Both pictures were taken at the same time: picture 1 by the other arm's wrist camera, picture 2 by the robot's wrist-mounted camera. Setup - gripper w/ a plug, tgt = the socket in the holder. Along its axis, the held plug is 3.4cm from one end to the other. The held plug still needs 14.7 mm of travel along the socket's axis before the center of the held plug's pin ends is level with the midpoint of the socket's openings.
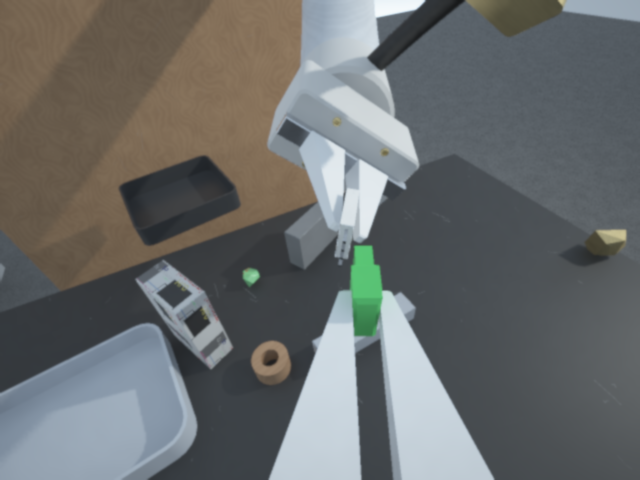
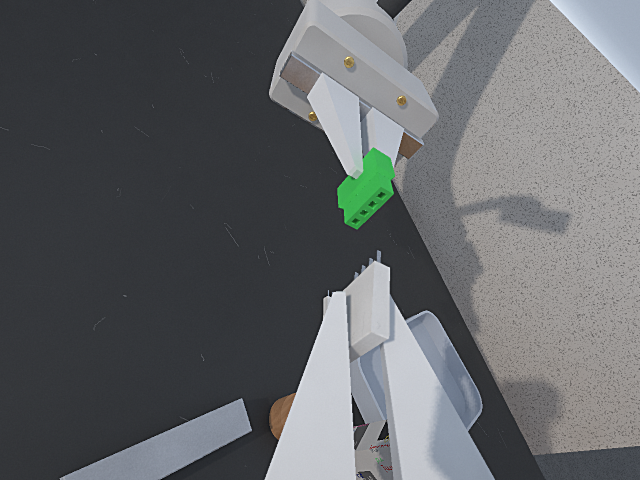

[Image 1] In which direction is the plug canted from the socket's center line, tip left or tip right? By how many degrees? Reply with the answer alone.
8° left
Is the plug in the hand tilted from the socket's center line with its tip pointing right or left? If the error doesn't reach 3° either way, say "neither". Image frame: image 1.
Left
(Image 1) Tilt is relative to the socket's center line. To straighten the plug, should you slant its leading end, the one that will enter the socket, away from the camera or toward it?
away
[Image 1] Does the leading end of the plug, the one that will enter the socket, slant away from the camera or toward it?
toward
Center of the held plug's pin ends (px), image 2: (366, 263)
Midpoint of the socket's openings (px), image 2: (368, 209)
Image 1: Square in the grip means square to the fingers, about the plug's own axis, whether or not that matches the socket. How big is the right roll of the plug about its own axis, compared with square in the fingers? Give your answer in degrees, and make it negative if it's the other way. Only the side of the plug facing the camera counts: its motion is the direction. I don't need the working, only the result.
-29
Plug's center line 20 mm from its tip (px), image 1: (347, 224)
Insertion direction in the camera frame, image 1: [-0.03, 0.74, -0.67]
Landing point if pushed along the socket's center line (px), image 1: (342, 282)
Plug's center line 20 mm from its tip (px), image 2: (363, 308)
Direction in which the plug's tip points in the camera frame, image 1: [-0.17, 0.69, -0.71]
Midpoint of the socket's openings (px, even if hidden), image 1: (361, 264)
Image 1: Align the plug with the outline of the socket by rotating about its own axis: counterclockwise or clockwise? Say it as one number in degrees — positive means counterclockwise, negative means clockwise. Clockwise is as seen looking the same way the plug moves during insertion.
-6
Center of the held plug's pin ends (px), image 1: (341, 254)
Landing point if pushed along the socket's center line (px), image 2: (362, 235)
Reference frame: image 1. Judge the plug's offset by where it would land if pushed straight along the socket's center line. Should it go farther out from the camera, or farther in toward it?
Farther in toward the camera, 11.4 mm.
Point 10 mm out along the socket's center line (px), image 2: (371, 228)
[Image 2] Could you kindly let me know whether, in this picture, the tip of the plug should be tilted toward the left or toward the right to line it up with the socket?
The tip should be tilted toward the left.
